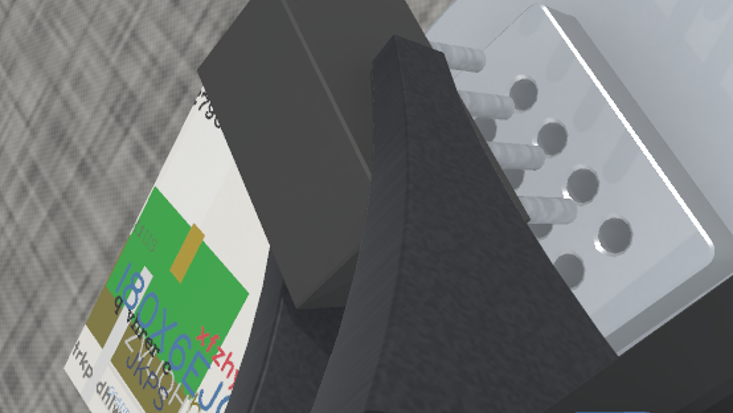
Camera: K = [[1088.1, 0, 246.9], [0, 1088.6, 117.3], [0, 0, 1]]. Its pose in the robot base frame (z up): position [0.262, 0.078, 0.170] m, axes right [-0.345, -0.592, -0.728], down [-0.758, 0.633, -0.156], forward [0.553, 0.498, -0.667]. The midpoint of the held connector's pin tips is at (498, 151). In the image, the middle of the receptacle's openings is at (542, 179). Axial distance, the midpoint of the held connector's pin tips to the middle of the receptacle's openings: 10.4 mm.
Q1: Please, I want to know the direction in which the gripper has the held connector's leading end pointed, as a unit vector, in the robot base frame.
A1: [0.02, -0.12, -0.99]
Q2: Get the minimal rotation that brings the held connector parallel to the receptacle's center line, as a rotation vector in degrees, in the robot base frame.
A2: [7, 1, 0]
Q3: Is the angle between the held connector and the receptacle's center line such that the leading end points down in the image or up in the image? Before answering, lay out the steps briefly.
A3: Leading end at (498, 151)
30 mm back along its center line: (326, 138)
If it were straight, that would be at (342, 114)
The difference has a component of 27.1 px down in the image
At about 9.01 px/mm, that's 27.1 / 9.01 = 3.0 mm
Its tail end leans asin(3.0 / 30) = 6° that way, so its leading end points up in the image
So: up
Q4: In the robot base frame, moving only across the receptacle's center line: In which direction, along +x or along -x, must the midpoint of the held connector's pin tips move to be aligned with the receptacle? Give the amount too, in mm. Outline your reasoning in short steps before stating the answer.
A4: Move down in the image ≈ 2.3 mm, along [-0.66, 0.75, 0.00]
Move farther from the camera ≈ -0.6 mm, along [0.75, 0.66, 0.00]
x: 2.3 × -0.66 + -0.6 × 0.75 = -2.0 mm
So: -x, 2.0 mm
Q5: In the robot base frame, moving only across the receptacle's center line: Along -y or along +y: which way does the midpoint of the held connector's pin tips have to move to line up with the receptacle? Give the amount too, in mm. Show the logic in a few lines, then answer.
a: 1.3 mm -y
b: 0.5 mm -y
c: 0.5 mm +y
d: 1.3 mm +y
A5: Move down in the image ≈ 2.3 mm, along [-0.66, 0.75, 0.00]
Move farther from the camera ≈ -0.6 mm, along [0.75, 0.66, 0.00]
y: 2.3 × 0.75 + -0.6 × 0.66 = 1.3 mm
So: d
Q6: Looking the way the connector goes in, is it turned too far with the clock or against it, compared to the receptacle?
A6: With it
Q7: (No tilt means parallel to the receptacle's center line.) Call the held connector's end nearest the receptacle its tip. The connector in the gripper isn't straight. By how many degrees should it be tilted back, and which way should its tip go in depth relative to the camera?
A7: 4°, tip away from the camera
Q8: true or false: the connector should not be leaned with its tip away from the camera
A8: false
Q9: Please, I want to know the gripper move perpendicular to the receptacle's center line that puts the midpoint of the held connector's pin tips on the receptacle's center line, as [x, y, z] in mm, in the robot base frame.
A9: [-2.0, 1.4, 0.0]
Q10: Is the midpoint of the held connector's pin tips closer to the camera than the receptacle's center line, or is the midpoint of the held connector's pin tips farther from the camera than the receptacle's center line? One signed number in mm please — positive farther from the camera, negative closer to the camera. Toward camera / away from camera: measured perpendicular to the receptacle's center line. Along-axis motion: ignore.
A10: 0.6
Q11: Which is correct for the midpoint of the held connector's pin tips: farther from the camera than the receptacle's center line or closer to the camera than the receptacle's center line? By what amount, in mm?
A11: farther, 0.6 mm
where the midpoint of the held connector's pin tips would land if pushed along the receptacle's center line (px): (543, 161)
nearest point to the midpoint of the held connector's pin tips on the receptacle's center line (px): (498, 170)
